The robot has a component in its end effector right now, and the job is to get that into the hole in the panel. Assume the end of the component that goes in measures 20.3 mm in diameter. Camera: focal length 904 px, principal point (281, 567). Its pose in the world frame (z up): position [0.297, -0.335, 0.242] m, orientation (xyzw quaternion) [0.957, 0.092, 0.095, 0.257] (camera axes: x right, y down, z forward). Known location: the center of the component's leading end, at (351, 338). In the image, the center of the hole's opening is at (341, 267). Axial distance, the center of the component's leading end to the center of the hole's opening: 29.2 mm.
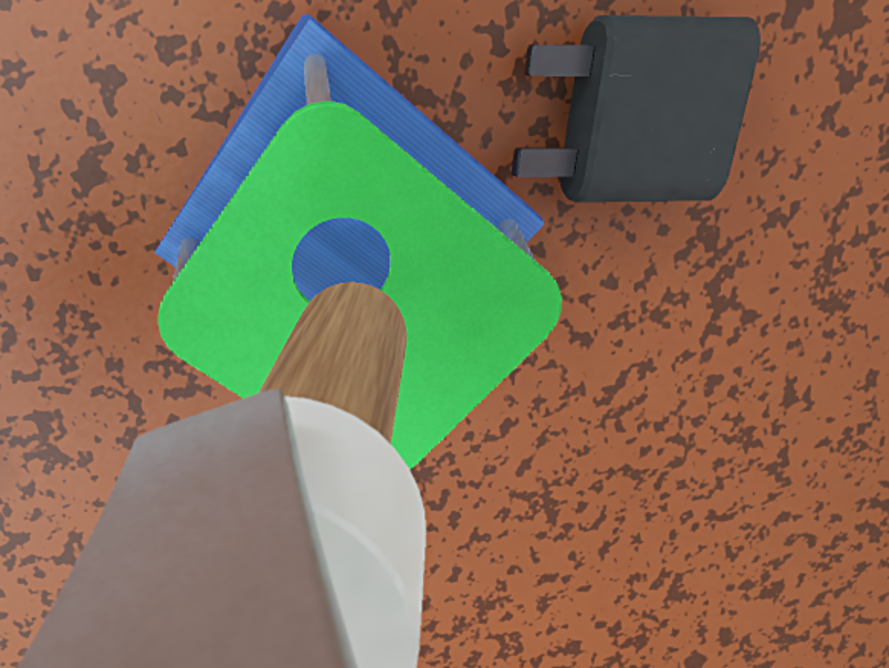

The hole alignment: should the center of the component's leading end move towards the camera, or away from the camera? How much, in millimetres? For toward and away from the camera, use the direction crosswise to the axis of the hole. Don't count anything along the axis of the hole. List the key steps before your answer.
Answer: Tip at (351, 338), hole at (341, 267)
Gap along the axis ≈ 29.2 mm
Pushed straight in, it lands at (343, 272)
Its miss has a component of 4.8 px away from the camera
Scale that way ≈ 4.62 px/mm
Offset = 4.8 / 4.62 = 1.0 mm
Answer: Towards, 1.0 mm
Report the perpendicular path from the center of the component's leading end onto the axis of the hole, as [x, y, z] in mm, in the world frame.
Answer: [-0.7, 0.8, 0.1]
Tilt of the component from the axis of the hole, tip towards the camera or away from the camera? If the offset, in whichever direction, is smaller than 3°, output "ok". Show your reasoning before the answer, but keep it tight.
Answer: Tip at (351, 338)
50 mm back along its center line: (316, 442)
If it were straight, that would be at (371, 503)
The difference has a component of 61.5 px towards the camera
At about 5.82 px/mm, that's 61.5 / 5.82 = 10.6 mm
Its rear end leans asin(10.6 / 50) = 12° that way, so its tip points away from the camera
Answer: Away
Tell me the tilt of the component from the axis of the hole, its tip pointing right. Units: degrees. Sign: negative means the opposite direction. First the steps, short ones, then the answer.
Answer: Tip at (351, 338)
50 mm back along its center line: (316, 442)
If it were straight, that would be at (371, 503)
The difference has a component of 46.9 px left
At about 7.16 px/mm, that's 46.9 / 7.16 = 6.6 mm
Its rear end leans asin(6.6 / 50) = 8° that way, so its tip points right
Answer: +8
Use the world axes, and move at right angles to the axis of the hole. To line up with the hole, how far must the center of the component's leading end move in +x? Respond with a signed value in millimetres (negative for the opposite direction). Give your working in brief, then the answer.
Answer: Move right ≈ -0.3 mm, along [0.91, 0.37, 0.16]
Move away from the camera ≈ -1.0 mm, along [0.40, -0.90, -0.16]
x: -0.3 × 0.91 + -1.0 × 0.4 = -0.7 mm
Answer: -0.7
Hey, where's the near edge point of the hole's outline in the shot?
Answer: (335, 218)
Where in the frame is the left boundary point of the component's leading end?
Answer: (297, 344)
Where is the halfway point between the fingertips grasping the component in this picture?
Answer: (281, 550)
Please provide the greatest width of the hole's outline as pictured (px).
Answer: 101 px
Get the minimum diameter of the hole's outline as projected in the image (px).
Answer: 95 px
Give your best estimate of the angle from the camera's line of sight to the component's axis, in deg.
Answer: 17°
